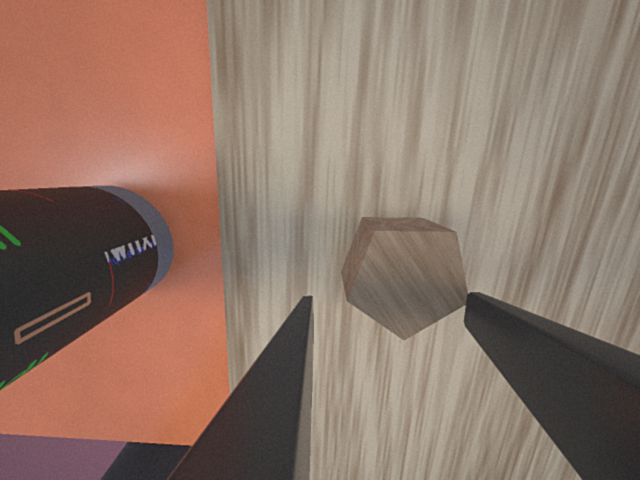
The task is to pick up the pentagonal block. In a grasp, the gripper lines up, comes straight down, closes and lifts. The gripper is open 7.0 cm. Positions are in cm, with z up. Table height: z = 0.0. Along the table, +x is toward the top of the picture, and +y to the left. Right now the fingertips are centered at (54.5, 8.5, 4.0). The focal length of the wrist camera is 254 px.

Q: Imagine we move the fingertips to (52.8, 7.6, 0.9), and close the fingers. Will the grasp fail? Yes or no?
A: Yes

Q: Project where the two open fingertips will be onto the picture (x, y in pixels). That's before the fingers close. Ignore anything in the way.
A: (330, 309) and (446, 307)

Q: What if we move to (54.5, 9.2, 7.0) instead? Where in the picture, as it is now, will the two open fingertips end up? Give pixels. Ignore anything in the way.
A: (292, 356) and (492, 351)
